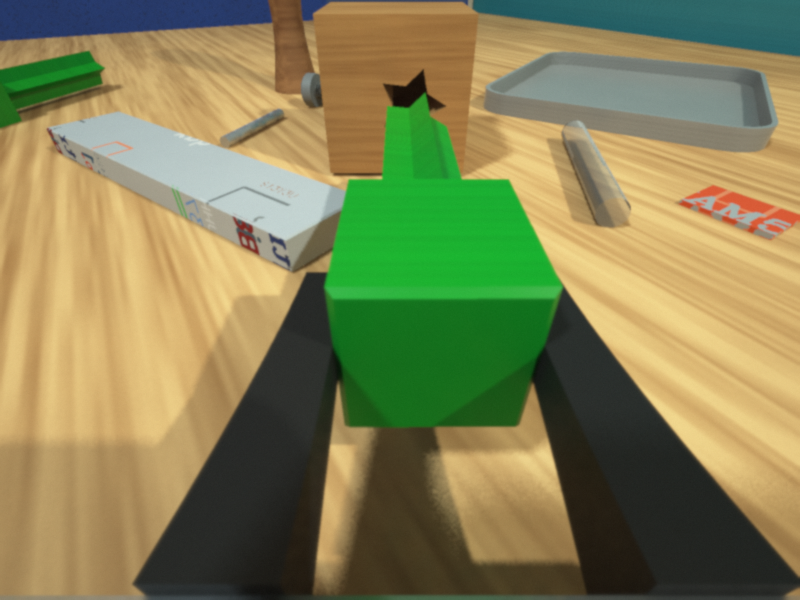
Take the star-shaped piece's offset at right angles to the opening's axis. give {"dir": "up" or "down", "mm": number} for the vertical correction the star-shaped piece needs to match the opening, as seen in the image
{"dir": "down", "mm": 1.3}
